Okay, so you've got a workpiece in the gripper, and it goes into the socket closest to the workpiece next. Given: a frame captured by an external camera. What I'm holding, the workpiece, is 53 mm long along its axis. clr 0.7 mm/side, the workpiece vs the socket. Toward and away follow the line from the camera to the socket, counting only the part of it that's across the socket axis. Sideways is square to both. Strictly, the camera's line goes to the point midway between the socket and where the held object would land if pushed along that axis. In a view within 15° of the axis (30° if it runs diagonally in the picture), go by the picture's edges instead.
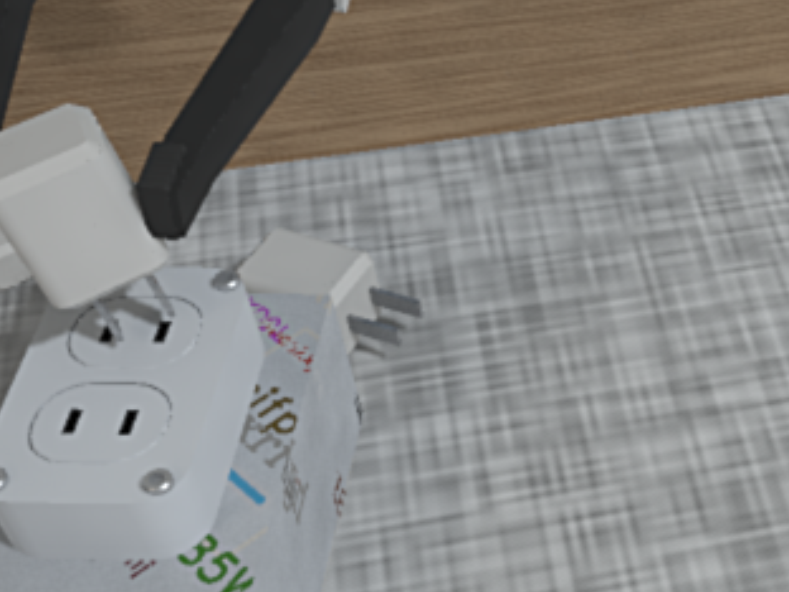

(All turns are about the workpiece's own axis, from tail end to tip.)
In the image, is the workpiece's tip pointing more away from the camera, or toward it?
Away
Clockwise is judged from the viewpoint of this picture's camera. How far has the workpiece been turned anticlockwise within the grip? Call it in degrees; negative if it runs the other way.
29
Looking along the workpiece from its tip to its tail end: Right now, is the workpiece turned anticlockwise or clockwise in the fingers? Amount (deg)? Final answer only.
29° clockwise
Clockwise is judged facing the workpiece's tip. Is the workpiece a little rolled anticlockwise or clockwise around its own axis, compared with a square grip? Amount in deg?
29° clockwise
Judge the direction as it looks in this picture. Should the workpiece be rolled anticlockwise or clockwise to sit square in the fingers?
Clockwise
